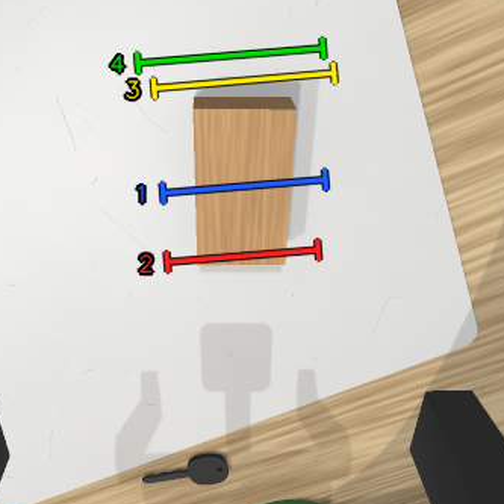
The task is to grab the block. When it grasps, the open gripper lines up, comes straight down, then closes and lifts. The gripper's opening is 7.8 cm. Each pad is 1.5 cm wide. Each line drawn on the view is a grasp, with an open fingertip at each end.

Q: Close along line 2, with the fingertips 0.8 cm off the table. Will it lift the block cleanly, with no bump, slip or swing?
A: Yes.
